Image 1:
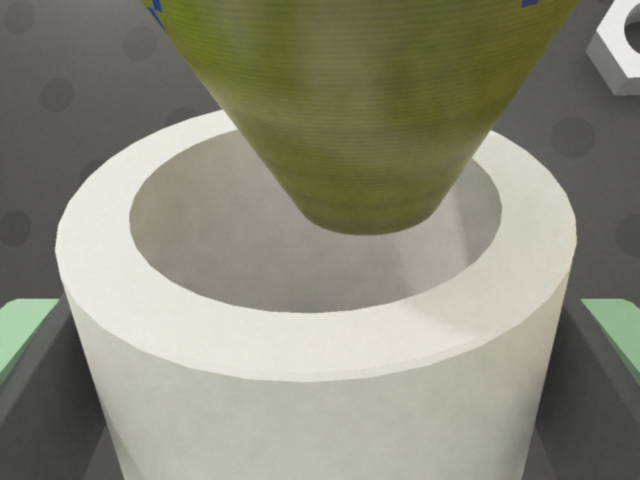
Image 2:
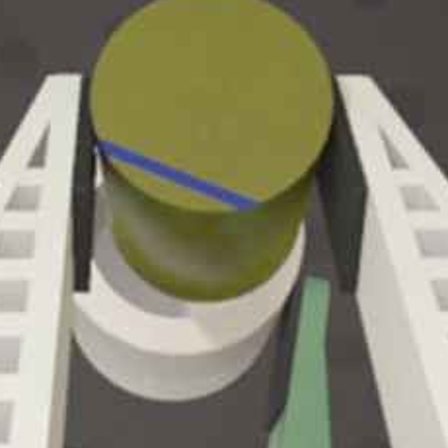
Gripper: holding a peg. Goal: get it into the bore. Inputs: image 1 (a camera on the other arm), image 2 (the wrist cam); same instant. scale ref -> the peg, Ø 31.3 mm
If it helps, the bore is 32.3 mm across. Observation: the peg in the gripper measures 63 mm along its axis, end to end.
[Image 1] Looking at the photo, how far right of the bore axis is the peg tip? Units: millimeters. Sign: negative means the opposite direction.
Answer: +5
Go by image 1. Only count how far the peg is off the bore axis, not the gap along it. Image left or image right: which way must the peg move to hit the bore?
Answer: Image left
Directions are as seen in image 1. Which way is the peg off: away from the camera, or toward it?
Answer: toward
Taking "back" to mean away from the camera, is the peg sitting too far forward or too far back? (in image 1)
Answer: too far forward
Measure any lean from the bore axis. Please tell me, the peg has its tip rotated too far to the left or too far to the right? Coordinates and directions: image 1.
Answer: Too far to the right.
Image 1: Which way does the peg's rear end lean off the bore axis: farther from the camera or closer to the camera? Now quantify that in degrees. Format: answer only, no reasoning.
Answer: Farther, 1°
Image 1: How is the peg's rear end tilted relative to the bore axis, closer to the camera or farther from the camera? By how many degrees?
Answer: Farther, 1°
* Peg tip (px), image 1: [368, 196]
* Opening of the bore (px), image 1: [314, 193]
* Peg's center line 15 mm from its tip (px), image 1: [363, 18]
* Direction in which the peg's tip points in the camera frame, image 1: [0.06, 0.83, 0.55]
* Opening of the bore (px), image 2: [179, 226]
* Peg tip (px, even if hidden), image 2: [202, 241]
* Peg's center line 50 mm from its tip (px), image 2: [209, 132]
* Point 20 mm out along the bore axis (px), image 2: [183, 190]
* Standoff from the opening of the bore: 1 mm
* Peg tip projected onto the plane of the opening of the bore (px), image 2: [202, 242]
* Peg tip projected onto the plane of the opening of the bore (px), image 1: [368, 204]
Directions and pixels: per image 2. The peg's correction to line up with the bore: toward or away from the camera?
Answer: Away
